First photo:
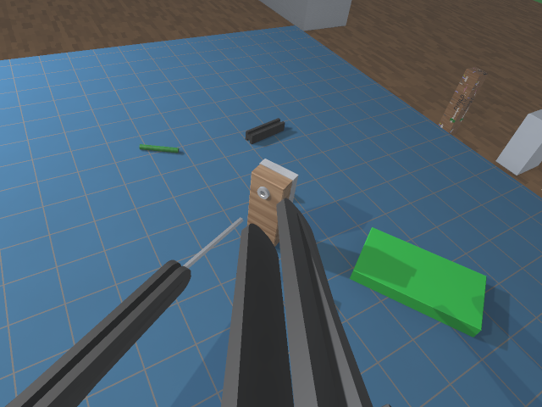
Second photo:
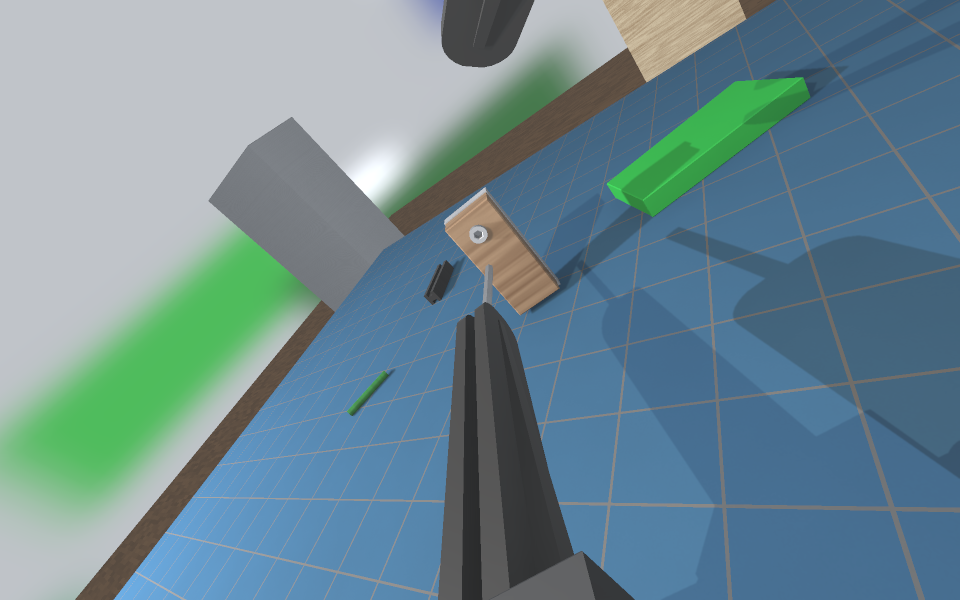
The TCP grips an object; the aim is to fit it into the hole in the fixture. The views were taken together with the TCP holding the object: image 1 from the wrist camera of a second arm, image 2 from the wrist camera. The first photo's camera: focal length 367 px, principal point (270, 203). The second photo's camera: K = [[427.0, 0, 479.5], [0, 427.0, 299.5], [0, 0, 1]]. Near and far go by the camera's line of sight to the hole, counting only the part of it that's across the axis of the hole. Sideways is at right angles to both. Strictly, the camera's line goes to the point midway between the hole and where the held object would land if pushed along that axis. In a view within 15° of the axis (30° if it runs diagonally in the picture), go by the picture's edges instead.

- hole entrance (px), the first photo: (262, 193)
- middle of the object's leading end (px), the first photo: (241, 219)
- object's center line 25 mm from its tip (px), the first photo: (220, 237)
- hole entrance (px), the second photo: (478, 235)
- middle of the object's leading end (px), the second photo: (489, 267)
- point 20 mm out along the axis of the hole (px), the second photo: (479, 248)
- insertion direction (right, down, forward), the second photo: [-0.04, -0.48, 0.88]
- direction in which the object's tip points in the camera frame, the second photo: [0.04, -0.40, 0.92]
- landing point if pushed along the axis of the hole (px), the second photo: (486, 250)
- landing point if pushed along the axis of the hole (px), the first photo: (259, 201)

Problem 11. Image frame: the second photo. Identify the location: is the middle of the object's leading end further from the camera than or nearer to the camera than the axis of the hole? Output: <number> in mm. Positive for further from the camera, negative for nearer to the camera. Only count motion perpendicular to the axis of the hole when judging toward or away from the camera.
9.6

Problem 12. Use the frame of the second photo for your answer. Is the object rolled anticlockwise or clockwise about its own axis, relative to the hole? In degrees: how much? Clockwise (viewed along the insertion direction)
Can't tell exactly from this view: probably between 5 degrees clockwise and 28 degrees anticlockwise. A closer look or another angle would help.

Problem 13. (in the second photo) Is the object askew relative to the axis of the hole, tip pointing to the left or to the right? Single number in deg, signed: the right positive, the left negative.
4

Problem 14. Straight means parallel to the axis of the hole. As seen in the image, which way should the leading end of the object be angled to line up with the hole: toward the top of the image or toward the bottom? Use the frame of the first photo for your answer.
top

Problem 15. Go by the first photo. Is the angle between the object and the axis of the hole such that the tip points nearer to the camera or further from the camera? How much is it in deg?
further, 6 degrees

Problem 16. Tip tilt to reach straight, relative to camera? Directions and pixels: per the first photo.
6° toward the camera.
